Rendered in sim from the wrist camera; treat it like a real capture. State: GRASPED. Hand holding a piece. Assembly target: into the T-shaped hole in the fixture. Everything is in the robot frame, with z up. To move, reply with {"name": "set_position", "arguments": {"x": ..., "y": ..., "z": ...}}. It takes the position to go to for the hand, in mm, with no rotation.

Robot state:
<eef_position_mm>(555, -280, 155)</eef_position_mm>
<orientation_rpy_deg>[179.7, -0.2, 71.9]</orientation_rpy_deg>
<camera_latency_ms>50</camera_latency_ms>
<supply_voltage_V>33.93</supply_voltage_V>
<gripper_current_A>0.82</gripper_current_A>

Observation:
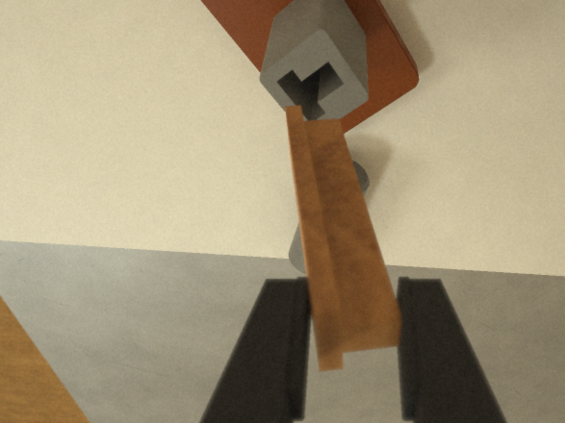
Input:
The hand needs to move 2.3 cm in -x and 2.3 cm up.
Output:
{"name": "set_position", "arguments": {"x": 532, "y": -280, "z": 178}}
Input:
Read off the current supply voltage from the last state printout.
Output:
33.93 V
